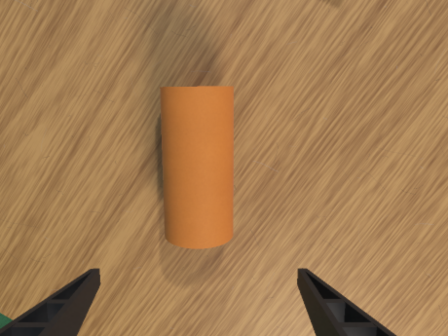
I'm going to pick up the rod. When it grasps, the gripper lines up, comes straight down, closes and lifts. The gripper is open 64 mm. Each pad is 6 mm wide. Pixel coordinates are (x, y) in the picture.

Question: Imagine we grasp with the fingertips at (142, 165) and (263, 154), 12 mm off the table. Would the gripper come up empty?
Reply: No.
